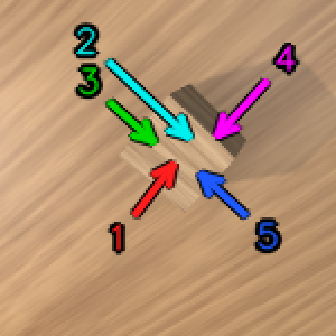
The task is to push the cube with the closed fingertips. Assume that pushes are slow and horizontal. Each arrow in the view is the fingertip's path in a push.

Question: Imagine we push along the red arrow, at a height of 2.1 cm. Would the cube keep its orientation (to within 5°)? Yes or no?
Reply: Yes

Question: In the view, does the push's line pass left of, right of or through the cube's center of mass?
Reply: Through it

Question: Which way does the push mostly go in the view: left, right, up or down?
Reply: up
